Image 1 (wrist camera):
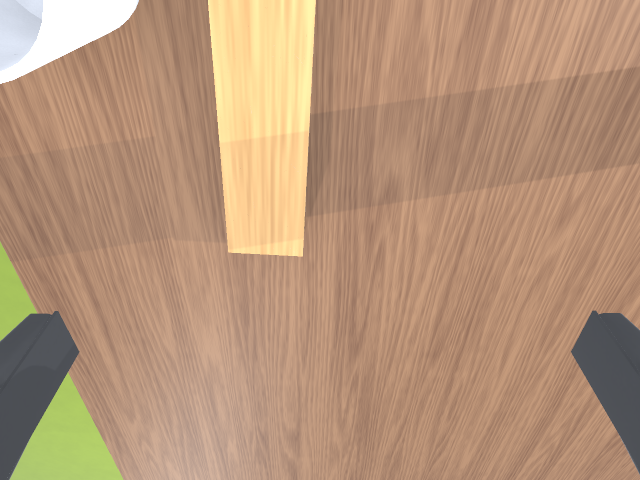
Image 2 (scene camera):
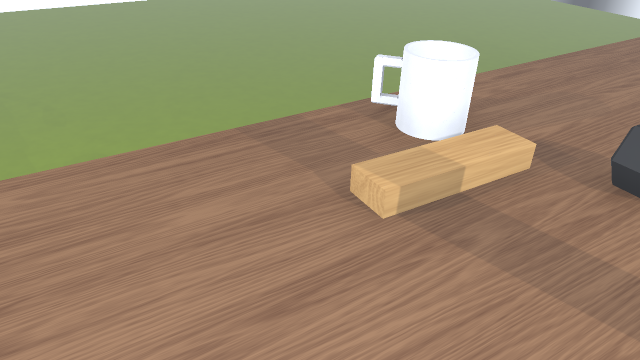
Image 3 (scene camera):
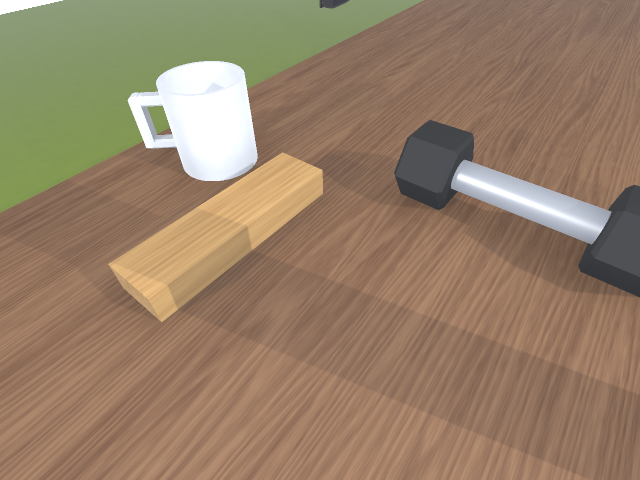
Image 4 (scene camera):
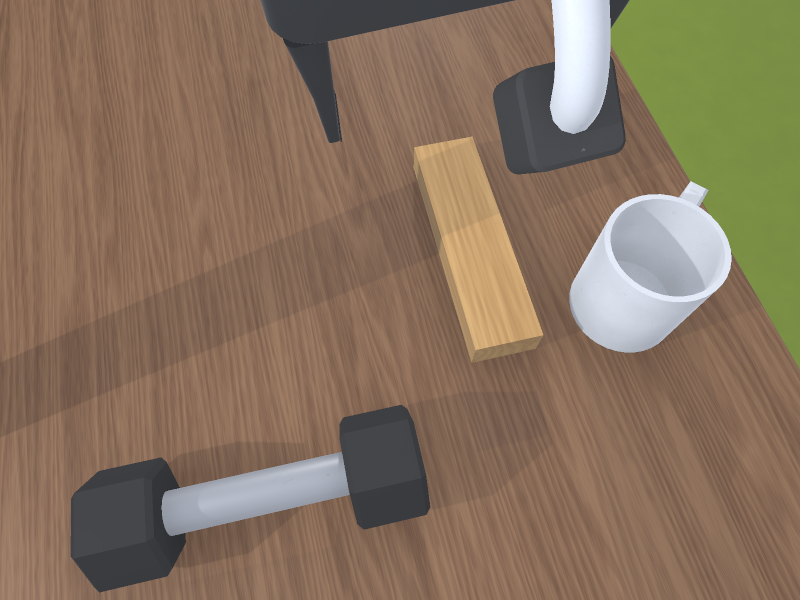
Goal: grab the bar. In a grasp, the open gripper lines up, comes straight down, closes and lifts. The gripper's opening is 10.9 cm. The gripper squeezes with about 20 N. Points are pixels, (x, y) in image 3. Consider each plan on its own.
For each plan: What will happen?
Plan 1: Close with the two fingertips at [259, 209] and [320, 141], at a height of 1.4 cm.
A finger hits the bar on the way in.
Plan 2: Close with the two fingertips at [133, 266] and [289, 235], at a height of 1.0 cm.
A finger hits the bar on the way in.
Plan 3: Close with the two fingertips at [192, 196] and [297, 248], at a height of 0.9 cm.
It's held firmly, and lifts cleanly.
